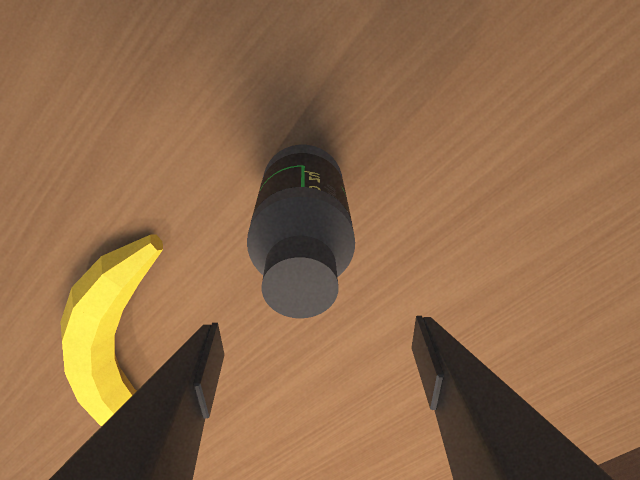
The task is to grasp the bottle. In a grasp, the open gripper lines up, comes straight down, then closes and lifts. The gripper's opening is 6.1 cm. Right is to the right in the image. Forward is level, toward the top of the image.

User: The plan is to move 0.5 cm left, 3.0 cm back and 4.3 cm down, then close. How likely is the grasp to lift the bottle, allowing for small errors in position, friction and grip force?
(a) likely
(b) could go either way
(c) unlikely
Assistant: c

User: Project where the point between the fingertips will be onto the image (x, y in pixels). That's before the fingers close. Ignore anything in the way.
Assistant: [305, 314]

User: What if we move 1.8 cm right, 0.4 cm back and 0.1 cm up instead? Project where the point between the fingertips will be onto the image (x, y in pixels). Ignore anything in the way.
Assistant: [372, 344]

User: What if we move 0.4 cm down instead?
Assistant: [317, 327]

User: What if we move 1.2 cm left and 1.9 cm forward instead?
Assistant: [276, 288]
